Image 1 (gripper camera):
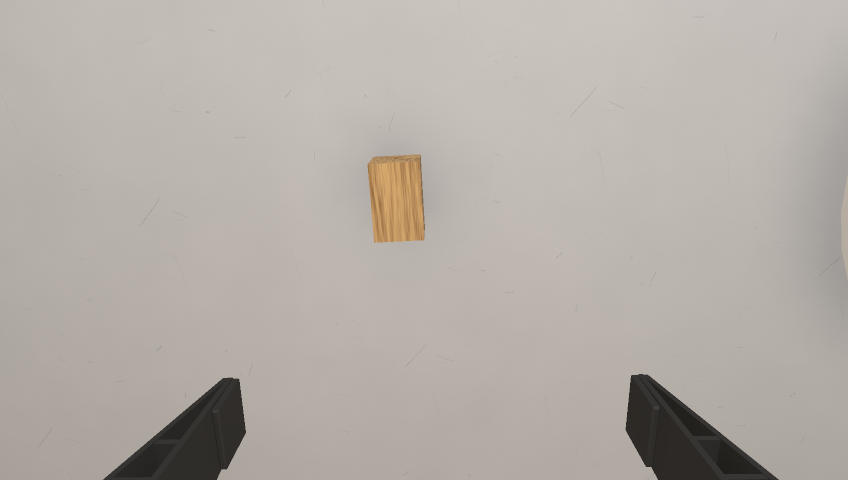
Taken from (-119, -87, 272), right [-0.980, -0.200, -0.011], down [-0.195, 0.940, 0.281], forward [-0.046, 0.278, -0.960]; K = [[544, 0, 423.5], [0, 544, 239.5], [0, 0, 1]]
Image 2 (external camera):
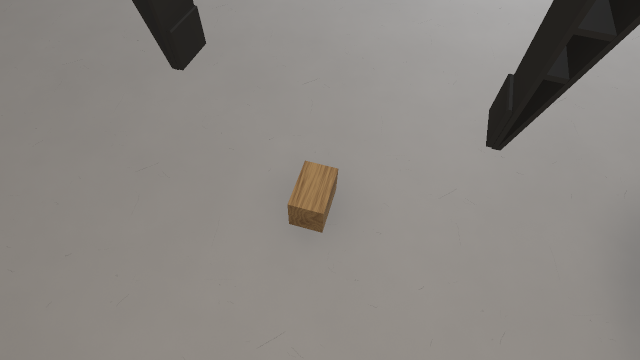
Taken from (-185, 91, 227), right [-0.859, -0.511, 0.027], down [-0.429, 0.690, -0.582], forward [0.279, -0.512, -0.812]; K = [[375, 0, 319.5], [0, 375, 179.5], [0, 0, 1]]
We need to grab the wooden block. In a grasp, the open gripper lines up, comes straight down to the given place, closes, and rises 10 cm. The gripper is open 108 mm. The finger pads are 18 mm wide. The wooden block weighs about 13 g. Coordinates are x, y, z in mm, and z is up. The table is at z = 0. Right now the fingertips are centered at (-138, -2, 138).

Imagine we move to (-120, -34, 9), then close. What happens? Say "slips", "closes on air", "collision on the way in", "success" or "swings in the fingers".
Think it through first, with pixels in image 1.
Open fingertips: (299, 192) and (519, 189)
Their height above the table: 9 mm
Way in: clear.
The fingers overlap it by 17 mm from their tips.
Width at the pads: 24 mm
Once gripped, the pads press on it head-on.
Weight: about 13 g
Center of mass: (398, 197), 2 mm horizontally from the middle of where it's gripped
The pads can hold that.
Answer: success

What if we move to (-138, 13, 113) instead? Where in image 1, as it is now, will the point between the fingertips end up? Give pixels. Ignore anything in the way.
(425, 398)

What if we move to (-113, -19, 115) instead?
(367, 300)

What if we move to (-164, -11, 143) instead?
(537, 403)

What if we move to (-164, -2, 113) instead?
(511, 374)

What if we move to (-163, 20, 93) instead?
(485, 397)

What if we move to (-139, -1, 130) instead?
(436, 390)

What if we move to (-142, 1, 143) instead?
(446, 423)
